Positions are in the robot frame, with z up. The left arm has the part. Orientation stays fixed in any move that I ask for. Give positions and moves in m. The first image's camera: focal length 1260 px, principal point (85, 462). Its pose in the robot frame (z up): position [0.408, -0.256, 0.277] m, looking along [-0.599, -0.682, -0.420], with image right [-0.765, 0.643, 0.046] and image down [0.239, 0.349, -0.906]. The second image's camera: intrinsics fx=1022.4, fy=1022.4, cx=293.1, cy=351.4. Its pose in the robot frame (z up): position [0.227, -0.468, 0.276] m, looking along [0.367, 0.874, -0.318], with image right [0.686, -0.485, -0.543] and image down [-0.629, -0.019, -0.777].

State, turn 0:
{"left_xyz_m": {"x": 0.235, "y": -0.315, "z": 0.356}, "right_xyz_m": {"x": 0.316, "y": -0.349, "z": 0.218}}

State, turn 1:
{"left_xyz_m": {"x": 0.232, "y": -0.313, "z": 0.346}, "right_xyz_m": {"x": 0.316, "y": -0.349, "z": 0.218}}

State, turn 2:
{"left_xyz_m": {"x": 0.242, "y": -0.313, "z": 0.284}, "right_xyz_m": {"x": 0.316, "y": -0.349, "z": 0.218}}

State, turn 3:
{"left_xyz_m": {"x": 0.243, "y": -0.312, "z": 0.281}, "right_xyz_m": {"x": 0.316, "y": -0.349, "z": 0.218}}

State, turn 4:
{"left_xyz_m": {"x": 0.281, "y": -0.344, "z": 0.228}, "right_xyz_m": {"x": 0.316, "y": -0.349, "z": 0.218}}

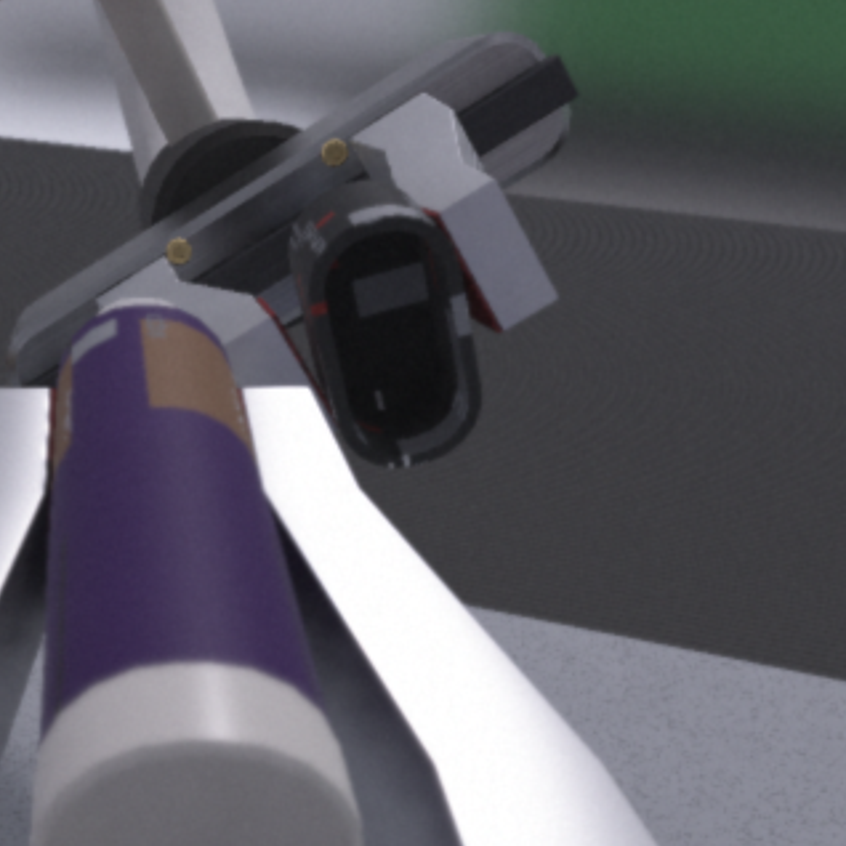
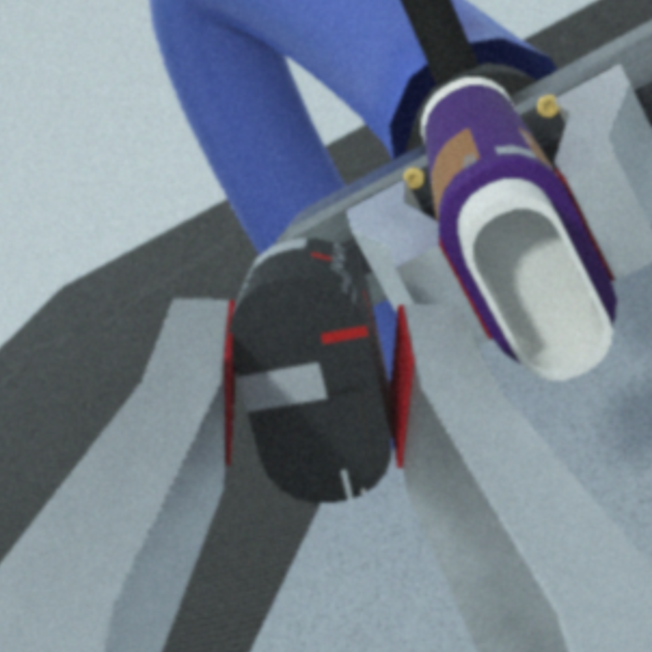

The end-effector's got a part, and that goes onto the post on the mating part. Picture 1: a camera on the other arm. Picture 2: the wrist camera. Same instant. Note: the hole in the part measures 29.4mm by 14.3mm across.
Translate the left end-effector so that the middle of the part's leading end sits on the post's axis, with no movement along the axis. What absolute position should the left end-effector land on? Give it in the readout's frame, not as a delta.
{"x": 0.304, "y": -0.364, "z": 0.219}

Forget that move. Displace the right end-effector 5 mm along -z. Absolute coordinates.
{"x": 0.316, "y": -0.349, "z": 0.213}
